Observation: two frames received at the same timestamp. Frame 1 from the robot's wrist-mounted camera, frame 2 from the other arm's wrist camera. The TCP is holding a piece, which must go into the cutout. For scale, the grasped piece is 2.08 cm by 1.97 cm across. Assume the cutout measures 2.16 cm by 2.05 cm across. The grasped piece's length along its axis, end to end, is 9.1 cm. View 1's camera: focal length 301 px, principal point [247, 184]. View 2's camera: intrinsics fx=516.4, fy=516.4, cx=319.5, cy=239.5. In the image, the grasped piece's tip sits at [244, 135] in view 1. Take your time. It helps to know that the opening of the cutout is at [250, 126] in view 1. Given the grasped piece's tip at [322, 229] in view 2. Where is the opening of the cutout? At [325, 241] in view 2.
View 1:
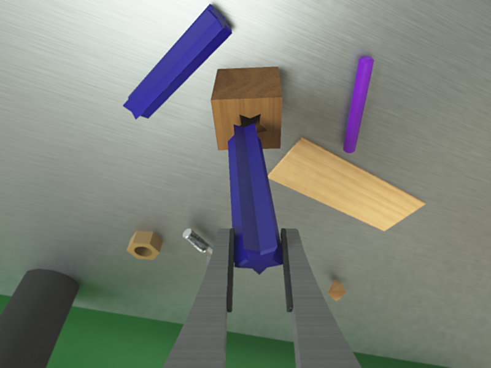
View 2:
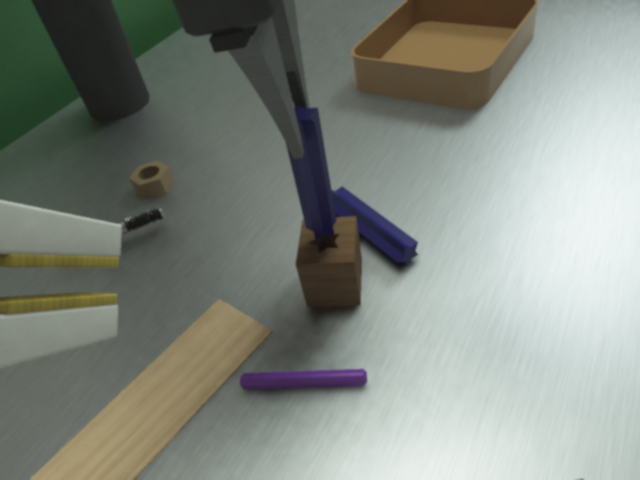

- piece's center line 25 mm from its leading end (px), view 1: [247, 159]
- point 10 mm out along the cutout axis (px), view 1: [250, 135]
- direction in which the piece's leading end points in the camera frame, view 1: [-0.08, -0.67, 0.73]
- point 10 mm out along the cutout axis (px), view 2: [323, 230]
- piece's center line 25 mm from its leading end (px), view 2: [317, 202]
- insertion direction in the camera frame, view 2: [0.15, 0.71, 0.69]
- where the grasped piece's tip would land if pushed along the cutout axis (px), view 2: [324, 237]
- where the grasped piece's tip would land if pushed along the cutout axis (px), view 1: [244, 128]
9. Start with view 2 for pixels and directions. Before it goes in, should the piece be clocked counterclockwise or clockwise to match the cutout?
counterclockwise
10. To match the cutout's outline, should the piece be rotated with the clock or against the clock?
against
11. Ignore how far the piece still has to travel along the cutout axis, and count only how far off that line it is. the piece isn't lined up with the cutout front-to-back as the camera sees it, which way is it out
back, away from the camera
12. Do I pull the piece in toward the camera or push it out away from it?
Pull it in toward the camera, 4 mm.
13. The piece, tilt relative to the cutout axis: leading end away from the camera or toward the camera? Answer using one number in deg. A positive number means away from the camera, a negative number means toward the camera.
5.8
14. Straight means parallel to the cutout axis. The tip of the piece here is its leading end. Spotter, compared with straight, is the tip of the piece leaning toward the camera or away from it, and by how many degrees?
Away from the camera, 5.8°
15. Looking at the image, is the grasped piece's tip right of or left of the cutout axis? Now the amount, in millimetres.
0 mm
